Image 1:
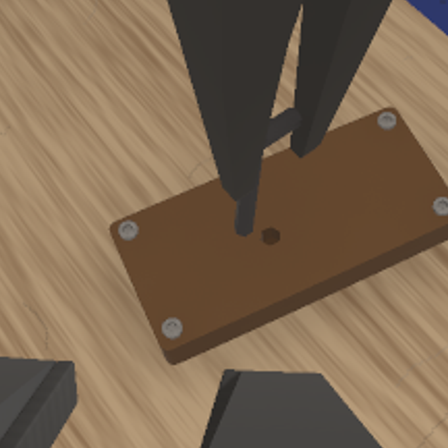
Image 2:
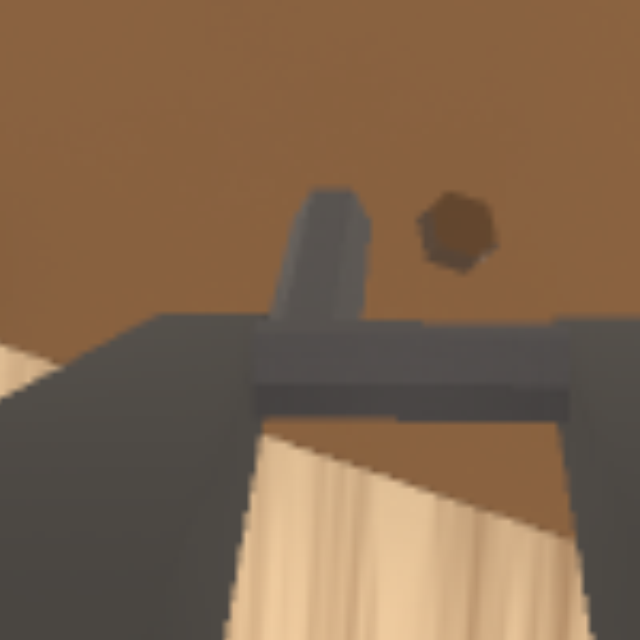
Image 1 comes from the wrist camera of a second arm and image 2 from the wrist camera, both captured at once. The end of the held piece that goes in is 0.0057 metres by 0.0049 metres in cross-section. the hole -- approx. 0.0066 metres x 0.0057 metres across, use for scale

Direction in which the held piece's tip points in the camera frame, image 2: [0.01, -0.17, 0.98]
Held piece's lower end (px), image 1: (243, 229)
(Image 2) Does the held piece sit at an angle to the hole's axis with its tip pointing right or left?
Left
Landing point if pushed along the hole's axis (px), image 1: (246, 246)
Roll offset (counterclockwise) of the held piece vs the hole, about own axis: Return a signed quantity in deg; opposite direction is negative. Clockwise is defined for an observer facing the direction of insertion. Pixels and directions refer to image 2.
16
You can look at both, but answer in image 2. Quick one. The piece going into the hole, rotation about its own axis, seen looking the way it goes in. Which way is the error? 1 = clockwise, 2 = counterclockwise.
2
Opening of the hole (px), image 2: (457, 232)
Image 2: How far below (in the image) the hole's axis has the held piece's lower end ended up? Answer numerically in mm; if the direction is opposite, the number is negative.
-3
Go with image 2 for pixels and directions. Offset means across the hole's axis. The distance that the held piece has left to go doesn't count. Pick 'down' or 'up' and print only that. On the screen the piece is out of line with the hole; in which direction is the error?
up
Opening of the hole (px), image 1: (270, 236)
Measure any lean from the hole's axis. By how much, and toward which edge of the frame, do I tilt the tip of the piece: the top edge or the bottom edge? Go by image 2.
2° toward the bottom edge
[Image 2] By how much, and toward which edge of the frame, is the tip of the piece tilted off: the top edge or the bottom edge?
2° toward the top edge
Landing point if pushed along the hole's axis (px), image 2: (358, 197)
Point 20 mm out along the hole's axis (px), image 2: (418, 282)
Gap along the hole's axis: 11 mm
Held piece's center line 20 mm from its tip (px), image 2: (321, 283)
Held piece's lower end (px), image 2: (332, 220)
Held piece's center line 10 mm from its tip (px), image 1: (245, 210)
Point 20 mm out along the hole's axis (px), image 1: (267, 203)
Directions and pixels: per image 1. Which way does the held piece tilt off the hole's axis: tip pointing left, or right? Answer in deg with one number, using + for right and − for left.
-8
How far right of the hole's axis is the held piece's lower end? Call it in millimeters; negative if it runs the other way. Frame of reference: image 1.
-8
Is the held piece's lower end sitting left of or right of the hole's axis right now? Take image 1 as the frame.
Left
